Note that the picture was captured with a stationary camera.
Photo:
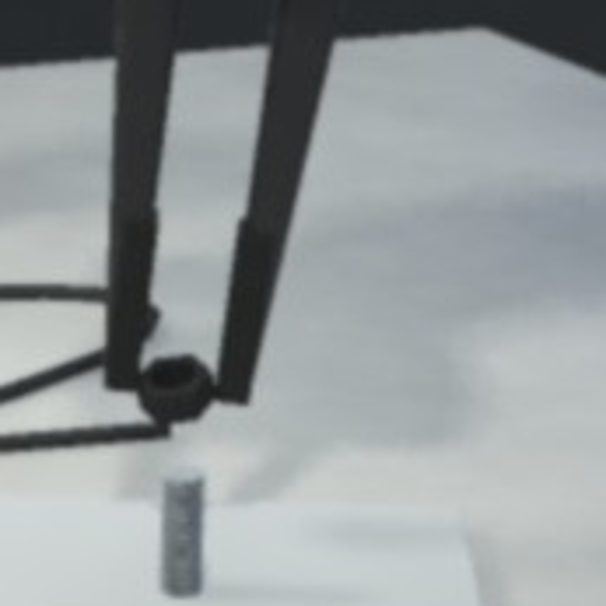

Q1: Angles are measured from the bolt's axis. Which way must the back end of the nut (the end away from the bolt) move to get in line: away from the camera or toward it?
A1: Away from the camera
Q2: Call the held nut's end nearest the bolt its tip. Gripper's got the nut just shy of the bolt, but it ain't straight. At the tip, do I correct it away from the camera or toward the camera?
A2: Toward
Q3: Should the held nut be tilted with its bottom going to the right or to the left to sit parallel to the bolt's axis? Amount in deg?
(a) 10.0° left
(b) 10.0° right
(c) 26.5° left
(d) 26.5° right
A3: a
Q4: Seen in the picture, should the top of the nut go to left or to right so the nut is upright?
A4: right
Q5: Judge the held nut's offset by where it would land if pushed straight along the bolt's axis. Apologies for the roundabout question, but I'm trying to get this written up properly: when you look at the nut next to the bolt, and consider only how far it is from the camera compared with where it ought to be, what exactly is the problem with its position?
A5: It's too far from the camera
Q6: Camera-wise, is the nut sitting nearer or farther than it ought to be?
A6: farther
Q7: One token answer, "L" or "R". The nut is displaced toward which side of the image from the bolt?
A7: L
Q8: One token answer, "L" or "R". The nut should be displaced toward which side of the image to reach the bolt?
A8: R
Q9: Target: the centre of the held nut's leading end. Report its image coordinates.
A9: (178, 404)
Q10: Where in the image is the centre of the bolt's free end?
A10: (183, 472)
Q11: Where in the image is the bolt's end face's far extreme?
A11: (184, 464)
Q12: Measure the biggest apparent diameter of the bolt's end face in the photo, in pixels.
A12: 43 px
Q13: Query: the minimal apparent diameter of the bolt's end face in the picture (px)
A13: 16 px
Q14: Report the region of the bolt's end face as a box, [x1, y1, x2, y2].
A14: [162, 464, 205, 481]
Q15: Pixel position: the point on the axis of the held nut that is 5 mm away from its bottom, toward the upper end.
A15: (175, 387)
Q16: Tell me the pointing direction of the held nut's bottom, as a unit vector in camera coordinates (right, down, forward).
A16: [0.14, 0.82, 0.56]
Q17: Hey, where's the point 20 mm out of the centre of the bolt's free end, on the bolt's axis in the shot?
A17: (186, 388)
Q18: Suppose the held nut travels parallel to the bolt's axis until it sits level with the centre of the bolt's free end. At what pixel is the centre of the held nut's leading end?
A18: (178, 415)
